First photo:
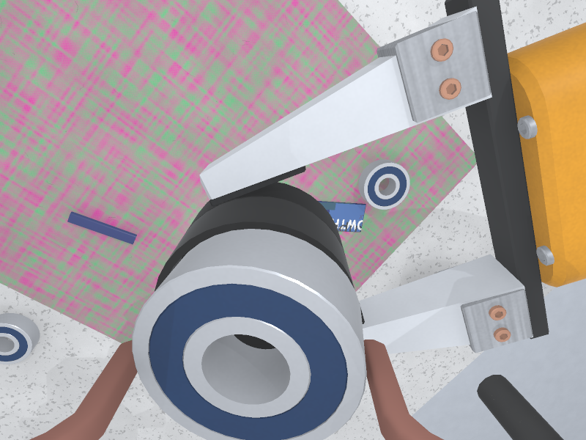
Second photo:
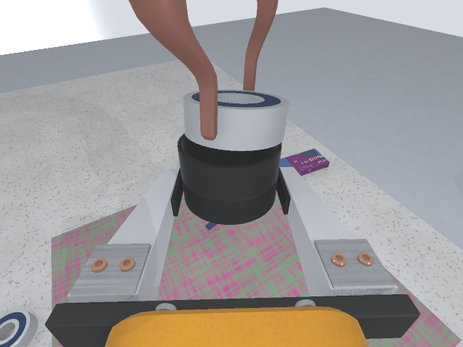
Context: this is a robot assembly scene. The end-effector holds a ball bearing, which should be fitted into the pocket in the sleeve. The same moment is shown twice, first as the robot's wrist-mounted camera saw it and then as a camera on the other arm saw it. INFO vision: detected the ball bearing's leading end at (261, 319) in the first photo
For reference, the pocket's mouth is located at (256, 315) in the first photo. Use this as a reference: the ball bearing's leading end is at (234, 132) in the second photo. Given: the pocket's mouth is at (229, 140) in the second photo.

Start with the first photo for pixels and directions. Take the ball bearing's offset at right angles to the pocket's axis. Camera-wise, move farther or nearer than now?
Farther

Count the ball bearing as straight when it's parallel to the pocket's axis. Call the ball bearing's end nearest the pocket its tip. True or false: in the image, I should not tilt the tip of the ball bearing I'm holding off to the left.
False

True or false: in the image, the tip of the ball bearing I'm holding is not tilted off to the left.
True
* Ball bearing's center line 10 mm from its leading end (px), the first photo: (251, 351)
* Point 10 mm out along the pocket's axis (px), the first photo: (251, 344)
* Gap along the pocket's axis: 5.3 mm
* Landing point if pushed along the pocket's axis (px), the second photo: (234, 143)
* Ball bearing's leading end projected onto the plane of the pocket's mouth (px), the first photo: (263, 304)

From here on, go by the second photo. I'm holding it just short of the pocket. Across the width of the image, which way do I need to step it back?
To the left.

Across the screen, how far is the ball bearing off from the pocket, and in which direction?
2.1 mm to the right
